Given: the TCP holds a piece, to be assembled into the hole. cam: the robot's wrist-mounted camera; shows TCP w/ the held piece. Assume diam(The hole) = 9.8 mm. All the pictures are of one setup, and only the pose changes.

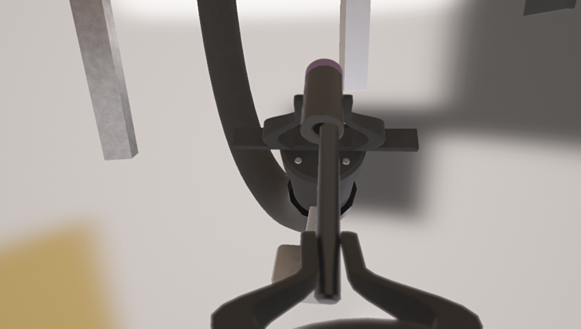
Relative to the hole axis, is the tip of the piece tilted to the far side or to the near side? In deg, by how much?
near side, 1°

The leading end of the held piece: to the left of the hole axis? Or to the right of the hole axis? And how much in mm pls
right, 4 mm

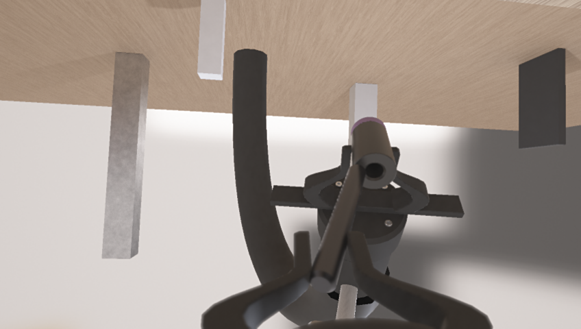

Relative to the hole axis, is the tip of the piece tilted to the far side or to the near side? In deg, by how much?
far side, 7°

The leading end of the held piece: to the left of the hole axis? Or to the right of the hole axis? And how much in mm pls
left, 9 mm

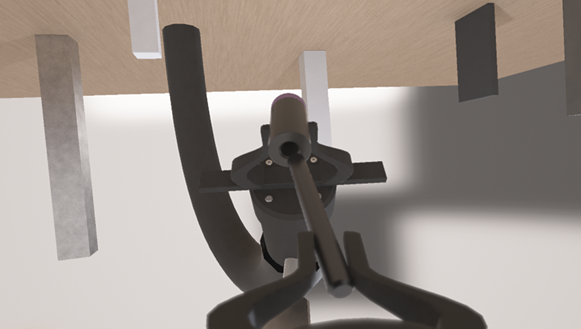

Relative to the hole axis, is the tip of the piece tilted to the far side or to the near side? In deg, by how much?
far side, 3°

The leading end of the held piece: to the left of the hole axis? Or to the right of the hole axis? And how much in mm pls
right, 3 mm

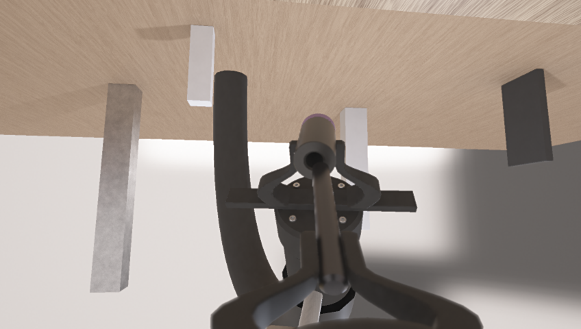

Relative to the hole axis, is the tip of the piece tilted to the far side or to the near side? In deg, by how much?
0°

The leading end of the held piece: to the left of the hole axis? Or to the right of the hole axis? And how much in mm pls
right, 4 mm

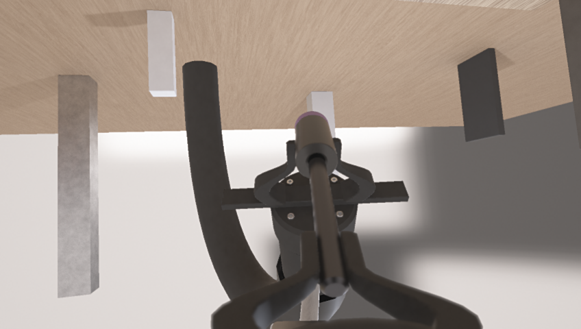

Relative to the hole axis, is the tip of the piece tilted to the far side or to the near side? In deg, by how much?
0°

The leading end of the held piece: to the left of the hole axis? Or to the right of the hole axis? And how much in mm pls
0 mm

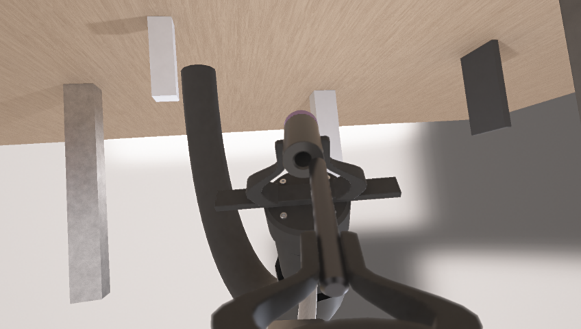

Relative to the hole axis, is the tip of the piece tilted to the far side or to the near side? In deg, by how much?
0°

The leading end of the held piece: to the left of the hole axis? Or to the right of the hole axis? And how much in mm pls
right, 7 mm

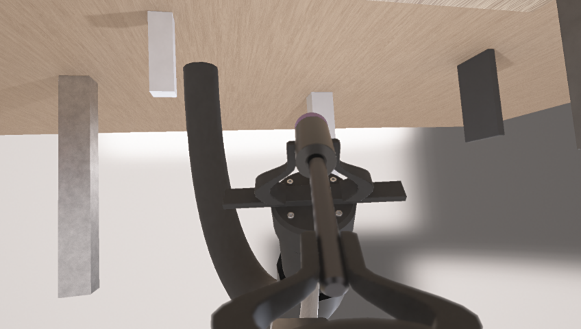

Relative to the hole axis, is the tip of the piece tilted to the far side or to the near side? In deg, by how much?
0°

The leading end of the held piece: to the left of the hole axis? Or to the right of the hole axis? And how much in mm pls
0 mm

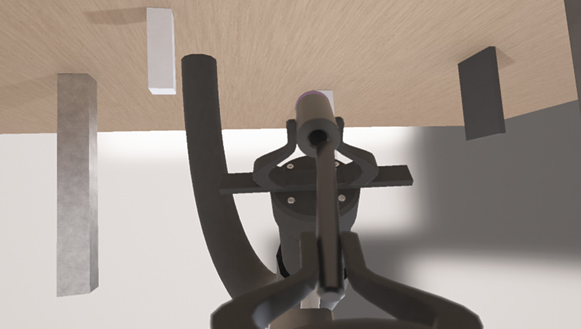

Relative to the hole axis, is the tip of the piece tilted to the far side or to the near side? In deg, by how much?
near side, 10°

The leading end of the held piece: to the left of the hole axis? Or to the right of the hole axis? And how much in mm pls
right, 3 mm
